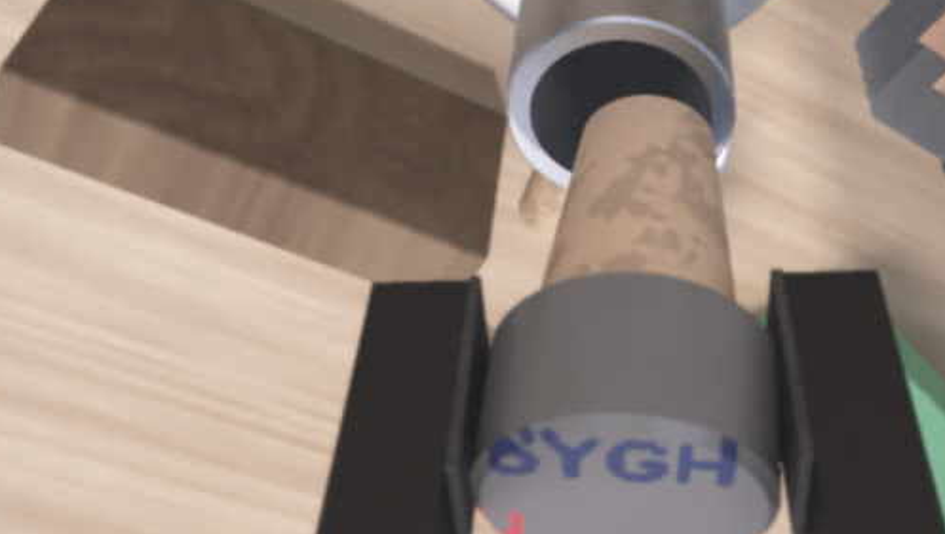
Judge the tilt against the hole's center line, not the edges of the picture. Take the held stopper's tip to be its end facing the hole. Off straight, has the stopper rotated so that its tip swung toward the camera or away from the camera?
Toward the camera
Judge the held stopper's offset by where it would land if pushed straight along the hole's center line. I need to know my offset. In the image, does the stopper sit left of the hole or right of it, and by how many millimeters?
Right of it, 2.9 mm
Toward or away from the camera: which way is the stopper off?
Away from the camera
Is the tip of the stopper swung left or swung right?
It's swung right.
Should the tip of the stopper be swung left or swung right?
It should be swung left.
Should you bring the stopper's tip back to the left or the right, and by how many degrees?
The left, 3°
